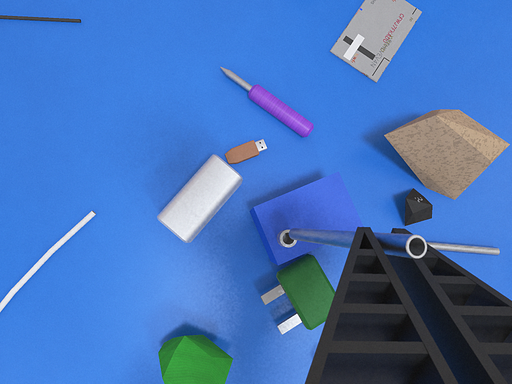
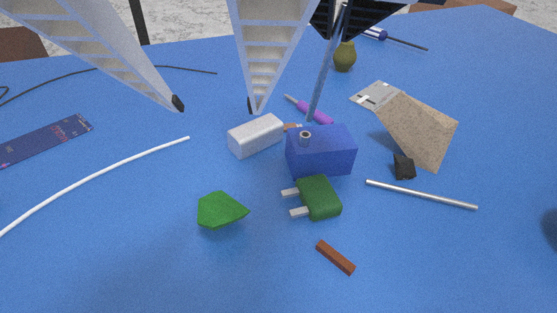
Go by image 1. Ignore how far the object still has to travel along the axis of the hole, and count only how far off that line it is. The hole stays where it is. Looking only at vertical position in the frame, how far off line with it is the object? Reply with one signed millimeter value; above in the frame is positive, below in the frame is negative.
+2.5 mm
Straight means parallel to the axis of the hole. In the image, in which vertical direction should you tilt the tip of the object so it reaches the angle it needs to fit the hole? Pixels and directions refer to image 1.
Down
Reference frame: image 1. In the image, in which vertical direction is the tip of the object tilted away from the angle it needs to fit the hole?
Up
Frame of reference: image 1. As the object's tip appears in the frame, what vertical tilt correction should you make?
Tip tilted down
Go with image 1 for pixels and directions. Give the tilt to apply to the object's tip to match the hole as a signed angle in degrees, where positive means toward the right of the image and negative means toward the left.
+7°
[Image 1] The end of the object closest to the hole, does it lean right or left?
It leans left.
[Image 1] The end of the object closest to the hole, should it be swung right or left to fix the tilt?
It should be swung right.
